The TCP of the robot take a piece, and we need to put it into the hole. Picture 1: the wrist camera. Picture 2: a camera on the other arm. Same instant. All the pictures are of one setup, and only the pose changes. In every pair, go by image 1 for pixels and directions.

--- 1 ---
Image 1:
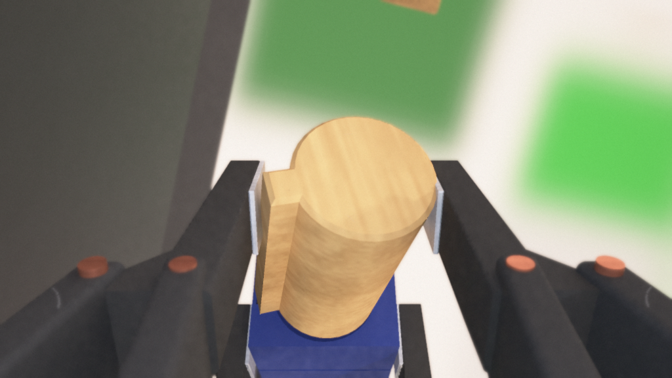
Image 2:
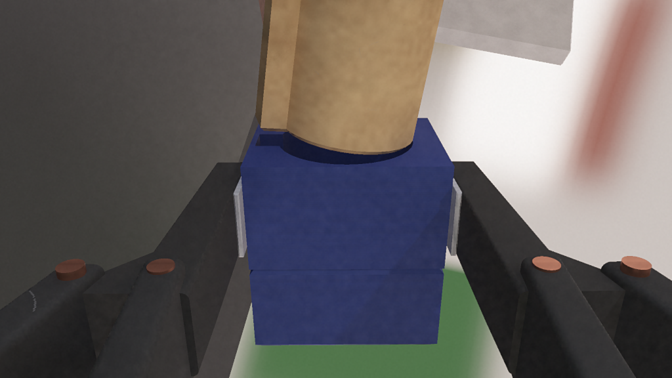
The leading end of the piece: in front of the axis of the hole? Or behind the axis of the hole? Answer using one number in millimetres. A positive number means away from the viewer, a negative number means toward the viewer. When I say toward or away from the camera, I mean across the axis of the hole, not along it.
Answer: 0.0
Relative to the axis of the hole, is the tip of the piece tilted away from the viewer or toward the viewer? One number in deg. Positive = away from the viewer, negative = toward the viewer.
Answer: +1
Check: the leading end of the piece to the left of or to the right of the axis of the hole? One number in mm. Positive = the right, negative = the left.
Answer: 0.0
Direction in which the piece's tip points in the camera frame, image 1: [-0.15, 0.54, 0.83]

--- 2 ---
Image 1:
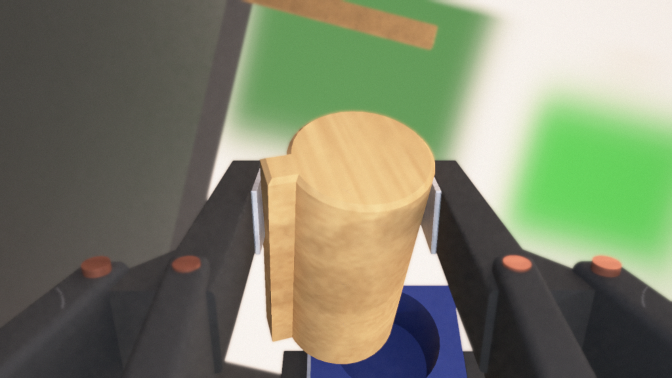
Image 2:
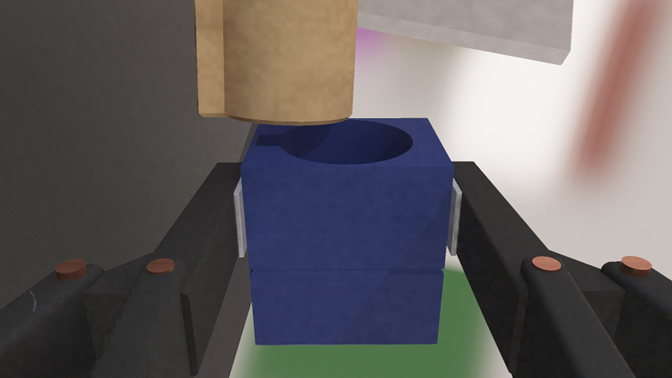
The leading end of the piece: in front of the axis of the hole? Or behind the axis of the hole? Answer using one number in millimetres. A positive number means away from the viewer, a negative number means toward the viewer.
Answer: +2.4
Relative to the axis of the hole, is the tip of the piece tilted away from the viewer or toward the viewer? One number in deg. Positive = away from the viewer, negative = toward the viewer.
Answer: -8
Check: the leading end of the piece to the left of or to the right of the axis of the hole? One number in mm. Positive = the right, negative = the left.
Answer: -17.2
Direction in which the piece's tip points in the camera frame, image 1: [-0.07, 0.71, 0.70]
